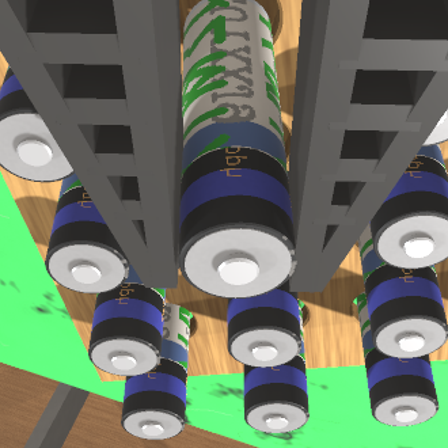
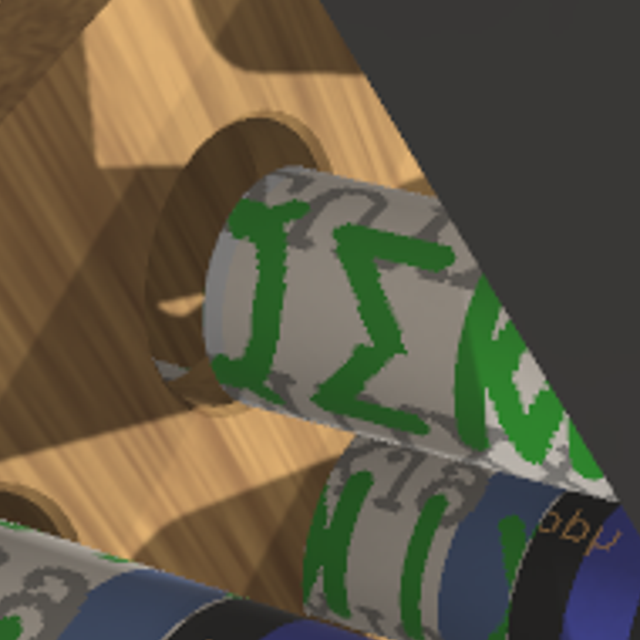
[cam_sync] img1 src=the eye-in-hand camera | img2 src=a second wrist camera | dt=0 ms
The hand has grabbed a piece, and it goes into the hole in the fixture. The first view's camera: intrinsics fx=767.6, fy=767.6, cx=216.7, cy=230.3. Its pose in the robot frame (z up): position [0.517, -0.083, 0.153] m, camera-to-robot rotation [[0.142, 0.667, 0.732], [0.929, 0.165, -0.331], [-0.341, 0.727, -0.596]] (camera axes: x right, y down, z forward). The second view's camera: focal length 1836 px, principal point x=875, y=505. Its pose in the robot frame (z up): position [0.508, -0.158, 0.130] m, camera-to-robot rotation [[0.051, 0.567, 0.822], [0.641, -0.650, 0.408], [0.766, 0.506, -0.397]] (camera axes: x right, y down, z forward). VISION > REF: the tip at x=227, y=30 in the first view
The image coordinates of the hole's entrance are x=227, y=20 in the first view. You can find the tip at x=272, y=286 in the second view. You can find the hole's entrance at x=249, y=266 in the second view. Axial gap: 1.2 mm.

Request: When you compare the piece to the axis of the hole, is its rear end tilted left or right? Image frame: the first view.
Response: Right
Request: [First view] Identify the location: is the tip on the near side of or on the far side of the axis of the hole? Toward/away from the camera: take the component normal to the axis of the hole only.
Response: Far side
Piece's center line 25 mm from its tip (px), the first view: x=231, y=129
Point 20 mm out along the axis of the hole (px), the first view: x=226, y=96
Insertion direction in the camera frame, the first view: [0.01, -0.74, 0.67]
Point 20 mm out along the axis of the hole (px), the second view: x=555, y=349
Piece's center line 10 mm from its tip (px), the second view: x=424, y=323
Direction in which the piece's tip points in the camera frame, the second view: [-0.95, -0.24, 0.22]
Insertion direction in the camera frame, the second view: [-0.93, -0.26, 0.24]
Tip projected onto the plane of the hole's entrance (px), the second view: x=255, y=281
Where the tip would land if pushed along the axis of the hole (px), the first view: x=227, y=26
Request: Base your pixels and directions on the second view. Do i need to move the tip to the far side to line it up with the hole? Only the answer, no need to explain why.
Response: No
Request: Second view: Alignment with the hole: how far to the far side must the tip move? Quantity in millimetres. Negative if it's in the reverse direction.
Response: -0.9
